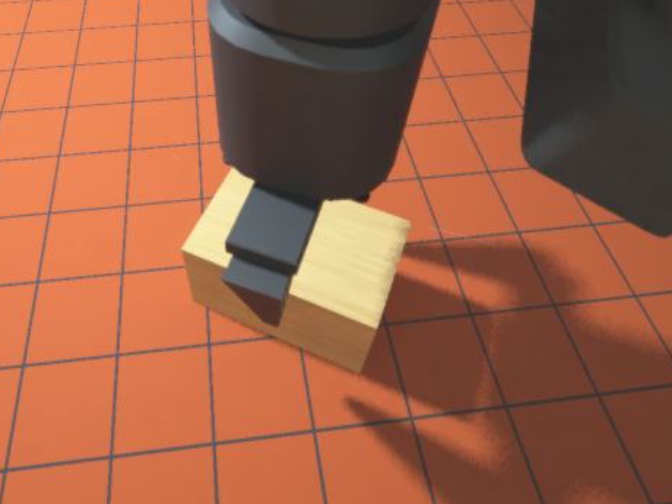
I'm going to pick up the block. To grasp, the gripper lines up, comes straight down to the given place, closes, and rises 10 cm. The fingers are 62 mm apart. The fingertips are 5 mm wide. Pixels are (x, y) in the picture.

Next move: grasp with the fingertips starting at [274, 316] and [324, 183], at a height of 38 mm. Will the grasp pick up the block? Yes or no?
Yes
